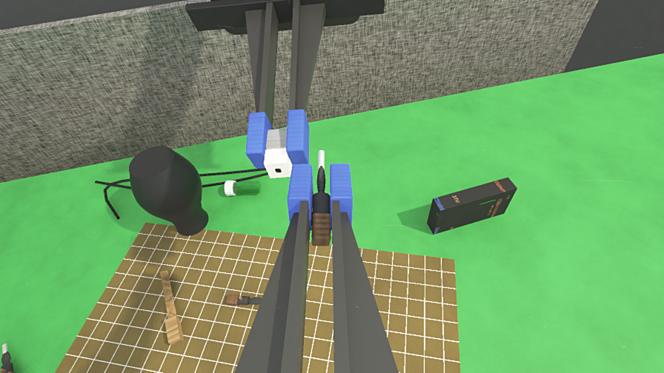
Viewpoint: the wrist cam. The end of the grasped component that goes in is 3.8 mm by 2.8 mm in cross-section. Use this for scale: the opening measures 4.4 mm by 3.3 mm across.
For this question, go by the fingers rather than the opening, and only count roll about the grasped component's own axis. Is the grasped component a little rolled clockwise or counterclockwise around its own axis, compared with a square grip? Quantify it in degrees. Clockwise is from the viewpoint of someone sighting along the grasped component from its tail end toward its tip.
Hard to tell from this view: somewhere between 51.0° clockwise and 6.0° counterclockwise. A closer look or another angle would help.
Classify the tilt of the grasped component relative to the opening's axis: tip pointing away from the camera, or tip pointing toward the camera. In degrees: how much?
4.5° toward
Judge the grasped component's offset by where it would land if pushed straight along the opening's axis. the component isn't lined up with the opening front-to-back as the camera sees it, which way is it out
forward, toward the camera
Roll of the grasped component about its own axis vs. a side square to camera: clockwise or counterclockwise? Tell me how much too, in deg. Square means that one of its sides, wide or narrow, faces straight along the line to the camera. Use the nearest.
Hard to tell from this view: probably between 39.0° clockwise and 19.0° counterclockwise. I'd look again from closer, or from another side.
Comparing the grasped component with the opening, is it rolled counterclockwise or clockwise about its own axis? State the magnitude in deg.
Unclear from this view: somewhere between 57.0° clockwise and 1.0° counterclockwise. A closer look or another angle would help.
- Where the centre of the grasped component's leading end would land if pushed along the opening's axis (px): (321, 151)
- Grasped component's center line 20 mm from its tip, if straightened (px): (321, 185)
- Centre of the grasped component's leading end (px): (321, 152)
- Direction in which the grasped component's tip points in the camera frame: [-0.01, -0.87, 0.50]
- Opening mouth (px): (278, 170)
